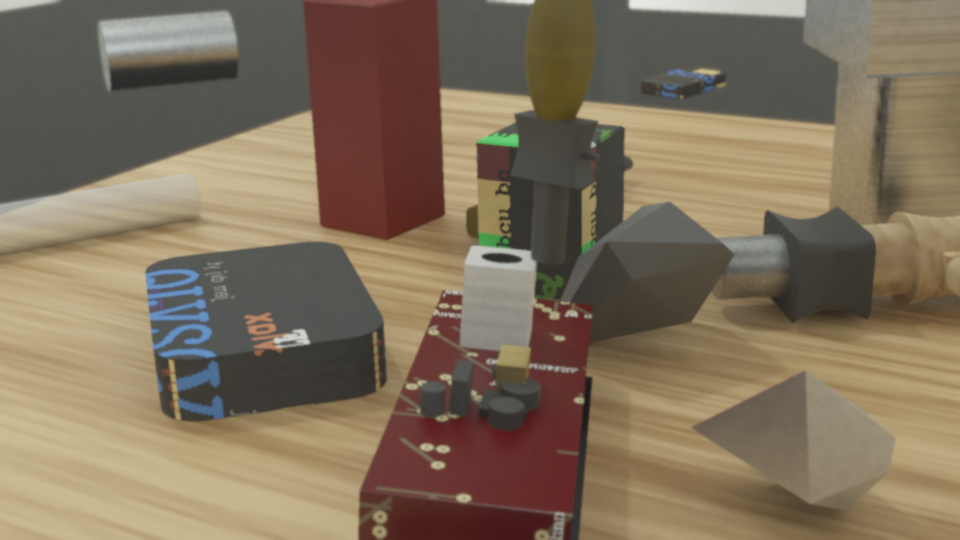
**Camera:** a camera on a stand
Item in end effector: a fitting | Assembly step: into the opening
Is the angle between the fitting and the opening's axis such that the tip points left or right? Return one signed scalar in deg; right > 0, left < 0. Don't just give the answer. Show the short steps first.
Tip at (547, 260)
30 mm back along its center line: (557, 91)
If it were straight, that would be at (561, 93)
The difference has a component of 4.1 px left
At about 5.92 px/mm, that's 4.1 / 5.92 = 0.7 mm
Its rear end leans asin(0.7 / 30) = 1° that way, so its tip points right
Answer: 1

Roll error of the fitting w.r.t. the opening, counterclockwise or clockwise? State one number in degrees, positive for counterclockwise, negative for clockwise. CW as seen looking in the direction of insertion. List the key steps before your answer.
Across its tip, its midline runs from (532, 256) to (562, 263)
Matched to the opening, that would run from (529, 258) to (565, 261)
So it's rolled about 30° clockwise
Answer: -30

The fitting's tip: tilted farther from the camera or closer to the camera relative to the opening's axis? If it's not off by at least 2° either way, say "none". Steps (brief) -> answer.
If it were straight, the fitting would be seen about 70° from end-on
It's seen about 73° from end-on
Its rear end leans 73 - 70 = 3° farther from the camera, so its tip points closer to the camera
Answer: closer

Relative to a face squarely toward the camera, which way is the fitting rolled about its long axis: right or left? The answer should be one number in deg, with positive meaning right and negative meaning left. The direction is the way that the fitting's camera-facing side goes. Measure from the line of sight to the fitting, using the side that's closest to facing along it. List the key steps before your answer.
Across its tip, its midline runs from (532, 256) to (562, 263)
Square to the camera, that would run from (529, 258) to (565, 261)
So it's rolled about 33° left
Answer: -33

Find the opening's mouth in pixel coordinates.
(501, 258)

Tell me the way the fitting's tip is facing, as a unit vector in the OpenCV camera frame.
[-0.04, 0.95, 0.30]

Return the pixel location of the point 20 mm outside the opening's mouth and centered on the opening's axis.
(509, 148)

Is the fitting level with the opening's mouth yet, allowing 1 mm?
yes

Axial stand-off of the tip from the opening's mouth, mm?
0.3 mm

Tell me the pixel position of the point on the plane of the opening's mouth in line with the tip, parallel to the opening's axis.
(547, 261)

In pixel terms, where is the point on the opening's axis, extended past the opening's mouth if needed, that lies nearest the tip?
(501, 256)
